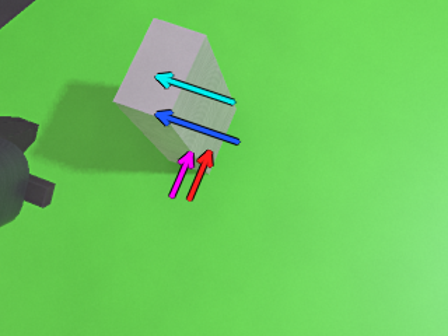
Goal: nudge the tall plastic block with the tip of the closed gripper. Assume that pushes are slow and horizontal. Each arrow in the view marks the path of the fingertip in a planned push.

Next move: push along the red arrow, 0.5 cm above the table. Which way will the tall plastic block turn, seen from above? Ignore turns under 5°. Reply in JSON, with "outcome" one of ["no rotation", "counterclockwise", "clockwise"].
{"outcome": "counterclockwise"}
